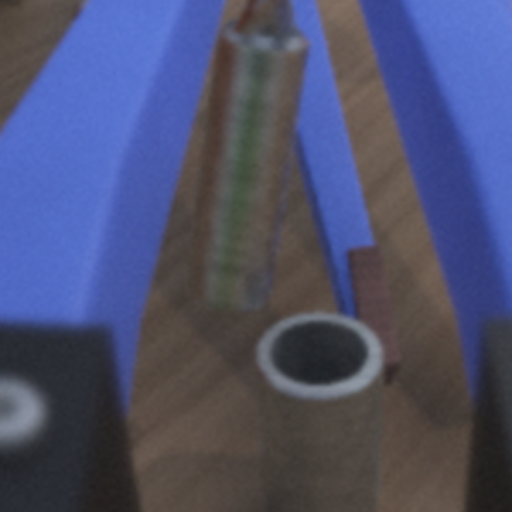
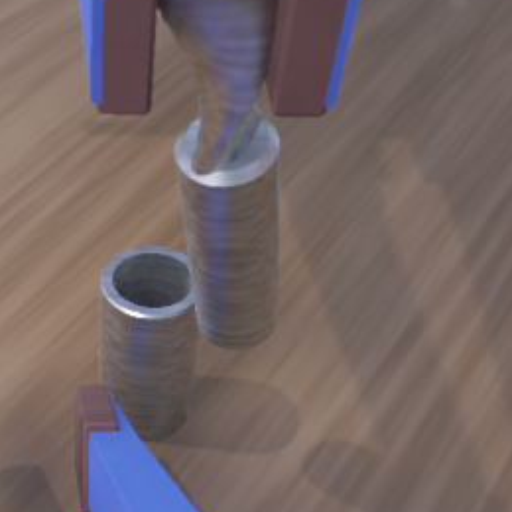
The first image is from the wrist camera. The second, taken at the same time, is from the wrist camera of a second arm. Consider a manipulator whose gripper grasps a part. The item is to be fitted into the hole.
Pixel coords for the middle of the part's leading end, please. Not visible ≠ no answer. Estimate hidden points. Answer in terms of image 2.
(237, 319)
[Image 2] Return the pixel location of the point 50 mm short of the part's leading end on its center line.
(222, 88)
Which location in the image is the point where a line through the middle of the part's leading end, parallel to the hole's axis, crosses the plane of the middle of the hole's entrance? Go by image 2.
(235, 326)
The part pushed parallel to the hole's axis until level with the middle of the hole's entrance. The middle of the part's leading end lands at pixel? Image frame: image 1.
(226, 305)
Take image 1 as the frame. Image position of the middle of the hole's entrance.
(318, 352)
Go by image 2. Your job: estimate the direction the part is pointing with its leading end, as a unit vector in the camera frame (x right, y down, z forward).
[0.20, 0.50, 0.85]
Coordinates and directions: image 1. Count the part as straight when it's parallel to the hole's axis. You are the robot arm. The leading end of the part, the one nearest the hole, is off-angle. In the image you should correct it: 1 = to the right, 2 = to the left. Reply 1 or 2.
1
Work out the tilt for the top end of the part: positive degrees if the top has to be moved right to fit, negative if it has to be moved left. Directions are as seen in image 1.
-9.9°
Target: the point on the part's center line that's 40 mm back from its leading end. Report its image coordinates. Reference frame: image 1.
(263, 39)
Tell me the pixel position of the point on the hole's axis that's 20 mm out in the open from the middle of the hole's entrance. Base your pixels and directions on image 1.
(317, 241)
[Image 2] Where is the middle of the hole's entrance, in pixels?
(152, 279)
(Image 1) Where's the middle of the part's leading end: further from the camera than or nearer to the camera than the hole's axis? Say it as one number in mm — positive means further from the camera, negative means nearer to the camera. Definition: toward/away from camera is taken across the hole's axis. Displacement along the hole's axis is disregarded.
11
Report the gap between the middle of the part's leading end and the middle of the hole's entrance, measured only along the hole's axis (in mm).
1 mm
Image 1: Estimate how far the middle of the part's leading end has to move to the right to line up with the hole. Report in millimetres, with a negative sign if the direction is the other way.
13
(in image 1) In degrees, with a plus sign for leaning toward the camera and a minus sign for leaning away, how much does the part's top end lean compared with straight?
-12.4°
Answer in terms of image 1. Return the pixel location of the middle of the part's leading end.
(225, 297)
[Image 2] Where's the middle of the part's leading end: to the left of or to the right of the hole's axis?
right
